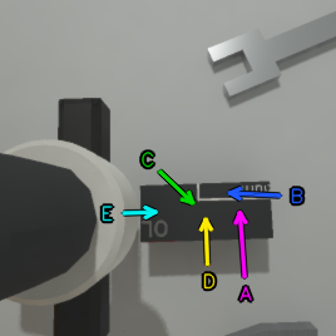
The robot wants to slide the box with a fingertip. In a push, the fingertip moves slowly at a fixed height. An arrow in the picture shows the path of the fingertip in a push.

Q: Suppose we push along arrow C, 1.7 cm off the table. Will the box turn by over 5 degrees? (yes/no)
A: yes
